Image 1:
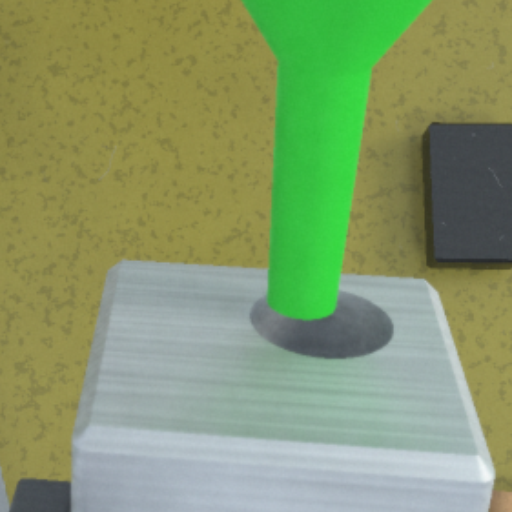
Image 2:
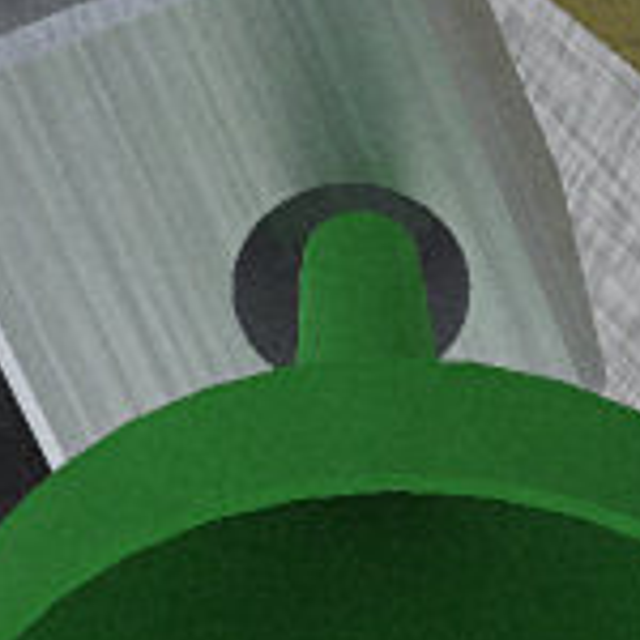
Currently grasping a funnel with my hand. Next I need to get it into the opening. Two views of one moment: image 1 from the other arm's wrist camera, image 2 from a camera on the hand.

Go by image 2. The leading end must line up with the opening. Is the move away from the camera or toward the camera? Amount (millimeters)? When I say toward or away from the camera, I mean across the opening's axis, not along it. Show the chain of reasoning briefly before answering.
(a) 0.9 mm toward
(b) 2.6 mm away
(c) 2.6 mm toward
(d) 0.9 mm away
Image 2: leading end at (360, 263), opening at (350, 290)
Image 1: leading end at (301, 302), opening at (321, 320)
Let g be the gap along the axis, d the offset away from image 2's camera, and s the offset to the right in image 2
s ≈ 0.8 mm
In image 2 it looks -1.7 mm out along the axis: 0.45 g + 0.89 d = -1.7
In image 1 it looks 1.8 mm out along the axis: 0.87 g - 0.1 d + 0.48 s = 1.8
Solving: g = 1.3 mm, d = -2.6 mm
=> b

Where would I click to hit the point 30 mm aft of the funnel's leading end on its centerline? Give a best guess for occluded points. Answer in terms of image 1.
(326, 40)

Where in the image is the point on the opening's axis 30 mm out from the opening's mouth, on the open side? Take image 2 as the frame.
(364, 533)

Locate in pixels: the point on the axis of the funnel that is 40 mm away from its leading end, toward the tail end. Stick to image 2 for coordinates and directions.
(383, 607)

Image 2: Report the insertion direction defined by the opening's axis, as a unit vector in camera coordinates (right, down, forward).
[0.12, -0.36, 0.93]

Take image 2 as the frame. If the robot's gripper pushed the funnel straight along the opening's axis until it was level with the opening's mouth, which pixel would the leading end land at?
(359, 254)

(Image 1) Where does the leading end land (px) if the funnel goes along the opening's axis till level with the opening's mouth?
(300, 312)
